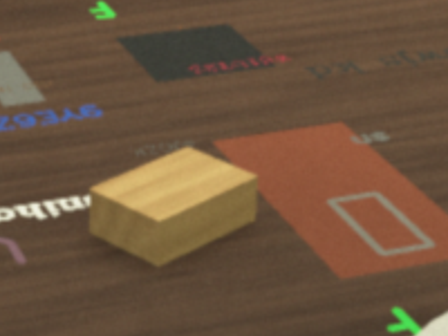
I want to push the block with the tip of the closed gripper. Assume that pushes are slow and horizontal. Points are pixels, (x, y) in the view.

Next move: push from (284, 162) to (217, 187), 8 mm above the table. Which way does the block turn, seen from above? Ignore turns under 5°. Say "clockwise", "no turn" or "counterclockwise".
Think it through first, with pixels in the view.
In the view, it goes mostly left.
The center of mass is at (173, 204).
The push's line passes through the center of mass.
Pushing left, through the center of mass, slides it with almost no turn.
Answer: no turn
